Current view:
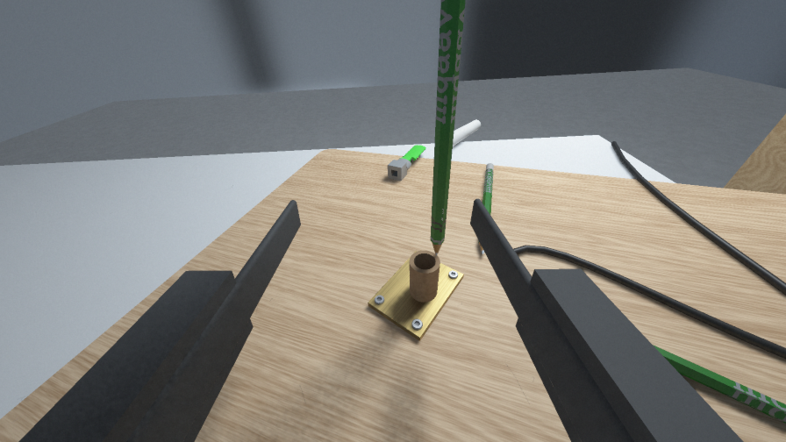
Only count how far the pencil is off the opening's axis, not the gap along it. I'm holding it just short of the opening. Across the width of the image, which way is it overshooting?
To the right.
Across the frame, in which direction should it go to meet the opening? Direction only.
left
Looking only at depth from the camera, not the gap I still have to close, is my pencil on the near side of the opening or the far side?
It's on the far side.
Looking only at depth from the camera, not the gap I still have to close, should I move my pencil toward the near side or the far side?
Toward the near side.
